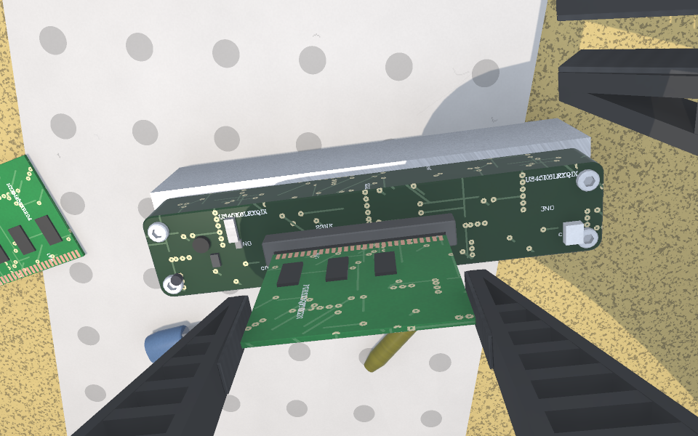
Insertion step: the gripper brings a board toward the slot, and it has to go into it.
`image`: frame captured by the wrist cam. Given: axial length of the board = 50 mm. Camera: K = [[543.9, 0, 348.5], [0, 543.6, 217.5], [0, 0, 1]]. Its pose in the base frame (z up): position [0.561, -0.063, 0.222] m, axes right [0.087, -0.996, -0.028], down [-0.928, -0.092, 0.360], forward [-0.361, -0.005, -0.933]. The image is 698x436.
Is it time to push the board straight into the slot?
Yes. It's lined up and straight, so push it straight in.

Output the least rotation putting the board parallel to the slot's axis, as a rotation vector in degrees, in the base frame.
[0, 0, 0]

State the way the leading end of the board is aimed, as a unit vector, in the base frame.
[0.00, 0.00, -1.00]

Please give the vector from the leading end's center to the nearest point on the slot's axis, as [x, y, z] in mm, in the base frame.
[-0.1, 0.0, 0.0]
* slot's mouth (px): (358, 244)
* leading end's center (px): (358, 247)
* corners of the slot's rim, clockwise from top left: (275, 251), (444, 232), (444, 237), (276, 256)
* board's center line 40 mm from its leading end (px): (357, 312)
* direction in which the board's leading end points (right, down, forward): [0.03, -0.36, 0.93]
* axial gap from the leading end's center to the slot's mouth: 2 mm
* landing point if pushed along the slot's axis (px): (358, 244)
